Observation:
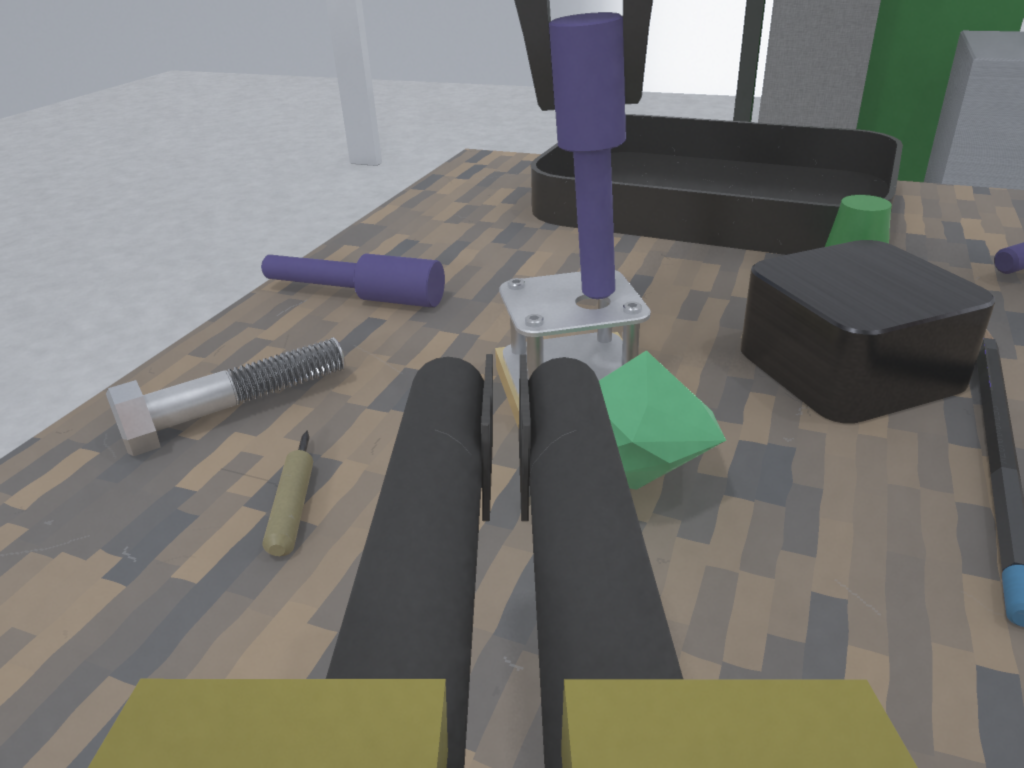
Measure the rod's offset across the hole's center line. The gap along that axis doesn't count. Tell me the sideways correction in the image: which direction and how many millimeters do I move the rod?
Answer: Left, 1.8 mm
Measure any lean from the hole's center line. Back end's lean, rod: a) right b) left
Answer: b
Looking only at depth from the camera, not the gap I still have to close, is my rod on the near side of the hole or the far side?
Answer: It's on the far side.
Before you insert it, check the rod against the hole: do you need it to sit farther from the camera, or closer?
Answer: Closer
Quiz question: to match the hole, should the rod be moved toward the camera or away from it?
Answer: Toward it
